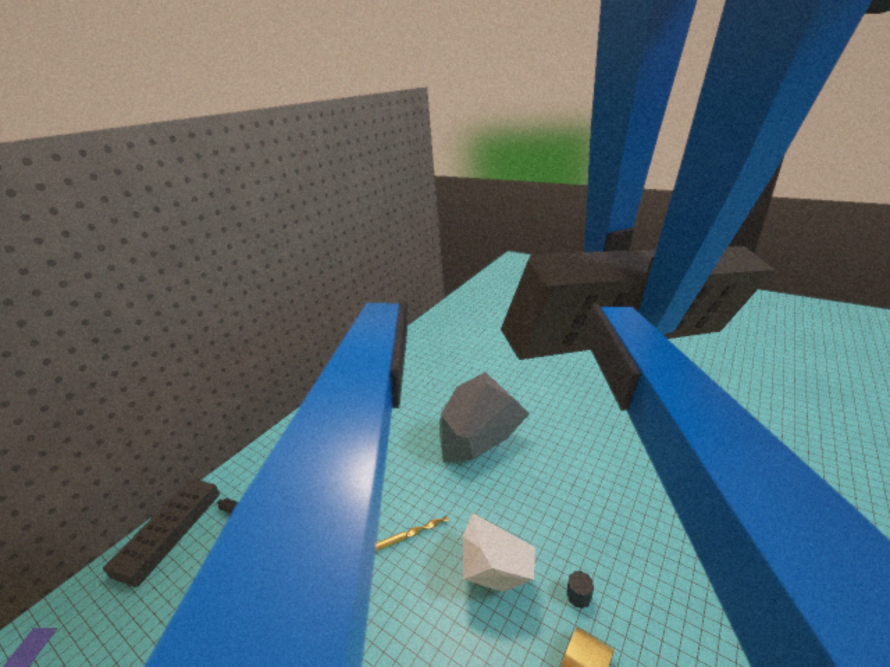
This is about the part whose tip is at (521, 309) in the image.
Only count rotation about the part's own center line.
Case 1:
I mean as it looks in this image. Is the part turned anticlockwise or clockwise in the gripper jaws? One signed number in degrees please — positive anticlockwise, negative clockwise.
-10.3
